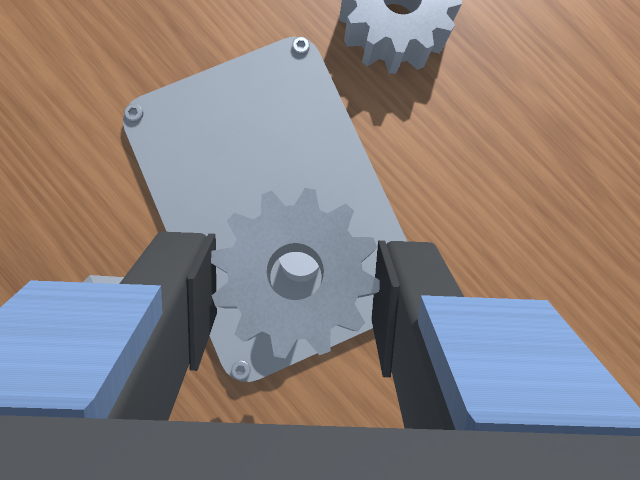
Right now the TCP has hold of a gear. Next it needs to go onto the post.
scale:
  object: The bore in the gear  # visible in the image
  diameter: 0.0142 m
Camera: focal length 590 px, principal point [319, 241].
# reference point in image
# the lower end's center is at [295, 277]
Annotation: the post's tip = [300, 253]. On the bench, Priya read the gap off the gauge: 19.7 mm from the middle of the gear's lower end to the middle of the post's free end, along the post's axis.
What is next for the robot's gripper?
Shift the gear 1.2 mm right and 8.9 mm toward the top of the picture. Then push it straight on.
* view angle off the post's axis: 7°
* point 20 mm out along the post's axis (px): [300, 245]
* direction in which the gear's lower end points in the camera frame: [-0.03, 0.14, 0.99]
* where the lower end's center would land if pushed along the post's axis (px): [296, 282]
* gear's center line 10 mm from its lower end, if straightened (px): [295, 273]
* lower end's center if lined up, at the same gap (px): [300, 245]
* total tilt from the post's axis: 0°
